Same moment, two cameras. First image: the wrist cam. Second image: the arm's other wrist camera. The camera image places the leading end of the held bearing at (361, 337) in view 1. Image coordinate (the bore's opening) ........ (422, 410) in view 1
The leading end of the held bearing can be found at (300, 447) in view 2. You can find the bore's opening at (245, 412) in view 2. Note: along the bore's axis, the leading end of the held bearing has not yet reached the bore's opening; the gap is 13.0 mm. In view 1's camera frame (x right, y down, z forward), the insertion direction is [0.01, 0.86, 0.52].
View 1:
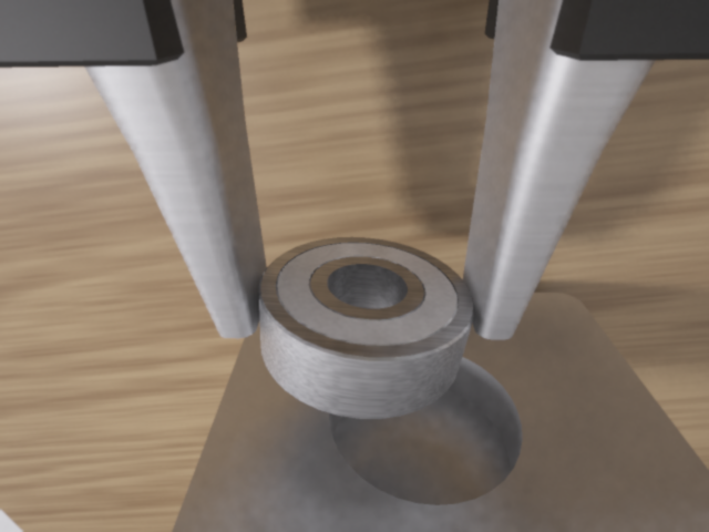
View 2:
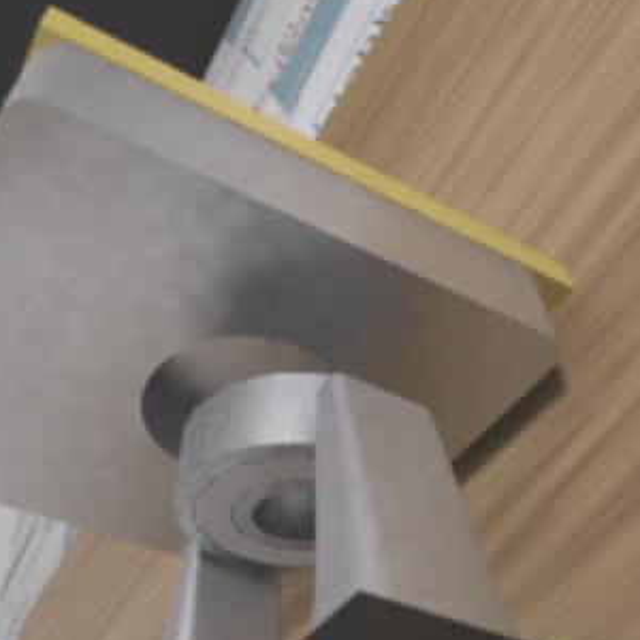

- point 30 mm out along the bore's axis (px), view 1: (439, 255)
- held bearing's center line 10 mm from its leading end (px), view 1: (367, 285)
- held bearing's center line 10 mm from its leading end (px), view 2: (299, 515)
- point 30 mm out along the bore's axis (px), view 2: (237, 597)
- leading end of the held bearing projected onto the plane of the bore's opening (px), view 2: (298, 378)
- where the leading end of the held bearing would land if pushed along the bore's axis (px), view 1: (361, 394)
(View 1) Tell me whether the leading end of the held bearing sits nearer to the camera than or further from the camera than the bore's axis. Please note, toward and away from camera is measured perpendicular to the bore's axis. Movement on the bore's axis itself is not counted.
further
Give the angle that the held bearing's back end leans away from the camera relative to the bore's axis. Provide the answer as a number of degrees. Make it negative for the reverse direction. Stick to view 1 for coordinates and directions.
1
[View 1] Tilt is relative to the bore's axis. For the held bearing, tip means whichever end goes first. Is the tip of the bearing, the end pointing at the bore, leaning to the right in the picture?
No
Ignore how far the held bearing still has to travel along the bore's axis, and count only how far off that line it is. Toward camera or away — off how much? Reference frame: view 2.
8 mm toward the camera.
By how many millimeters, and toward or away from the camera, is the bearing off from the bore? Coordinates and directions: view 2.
8 mm toward the camera.
